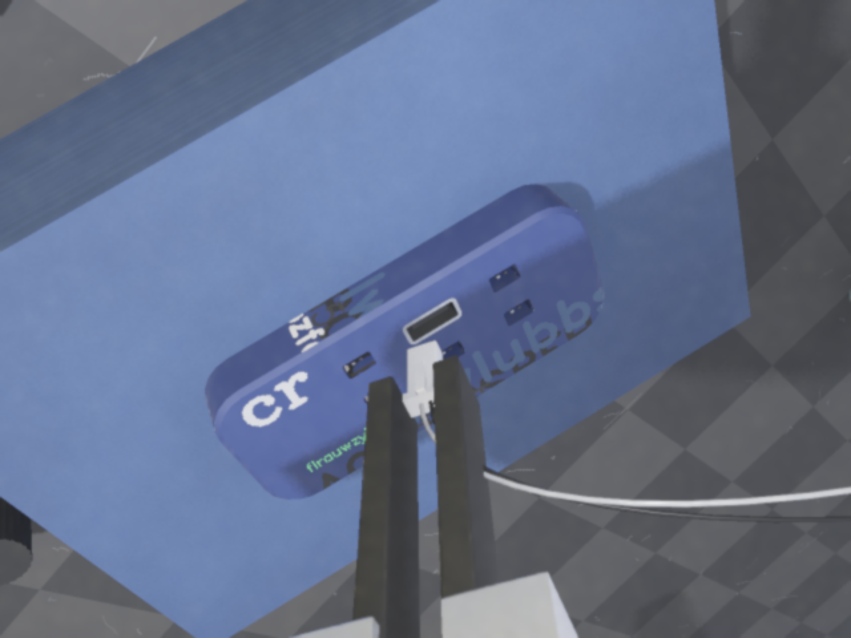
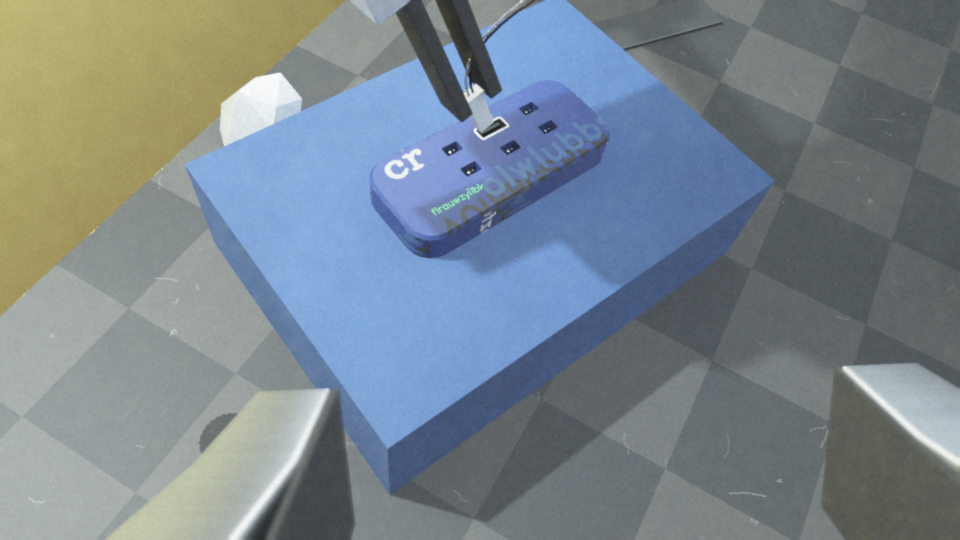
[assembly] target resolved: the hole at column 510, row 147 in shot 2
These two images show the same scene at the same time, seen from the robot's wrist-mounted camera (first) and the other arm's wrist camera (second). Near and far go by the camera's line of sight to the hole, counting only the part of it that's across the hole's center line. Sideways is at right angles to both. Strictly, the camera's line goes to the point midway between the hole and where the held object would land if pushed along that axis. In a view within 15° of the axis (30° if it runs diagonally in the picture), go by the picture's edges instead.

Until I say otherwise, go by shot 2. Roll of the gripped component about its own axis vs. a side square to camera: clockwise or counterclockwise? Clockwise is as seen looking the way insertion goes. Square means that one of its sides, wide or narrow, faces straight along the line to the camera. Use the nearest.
counterclockwise
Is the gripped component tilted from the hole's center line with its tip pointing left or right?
right
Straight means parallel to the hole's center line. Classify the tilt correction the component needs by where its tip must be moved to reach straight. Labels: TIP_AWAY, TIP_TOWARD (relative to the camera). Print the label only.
TIP_TOWARD
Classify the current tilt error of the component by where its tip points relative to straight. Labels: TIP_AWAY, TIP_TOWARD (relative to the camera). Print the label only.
TIP_AWAY
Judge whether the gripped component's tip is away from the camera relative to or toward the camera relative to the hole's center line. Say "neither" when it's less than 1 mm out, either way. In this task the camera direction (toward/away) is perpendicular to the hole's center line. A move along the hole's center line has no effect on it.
away
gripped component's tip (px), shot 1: (424, 351)
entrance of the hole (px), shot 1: (449, 354)
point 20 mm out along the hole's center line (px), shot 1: (485, 406)
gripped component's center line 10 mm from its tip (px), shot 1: (425, 379)
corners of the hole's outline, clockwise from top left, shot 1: (433, 355), (459, 340), (465, 352), (440, 368)
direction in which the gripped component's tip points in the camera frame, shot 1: [-0.02, -0.56, 0.83]
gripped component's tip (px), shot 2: (484, 124)
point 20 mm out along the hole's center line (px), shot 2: (517, 111)
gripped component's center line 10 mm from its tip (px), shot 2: (477, 108)
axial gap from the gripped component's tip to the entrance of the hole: 6 mm
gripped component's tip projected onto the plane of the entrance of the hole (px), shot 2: (482, 135)
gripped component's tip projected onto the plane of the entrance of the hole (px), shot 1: (414, 336)
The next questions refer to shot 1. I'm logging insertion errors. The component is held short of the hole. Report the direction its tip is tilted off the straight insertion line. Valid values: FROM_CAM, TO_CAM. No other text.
FROM_CAM
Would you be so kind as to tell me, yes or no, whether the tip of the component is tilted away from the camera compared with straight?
Yes
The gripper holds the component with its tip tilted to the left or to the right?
The tip is tilted to the right.
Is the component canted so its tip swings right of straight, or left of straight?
Right
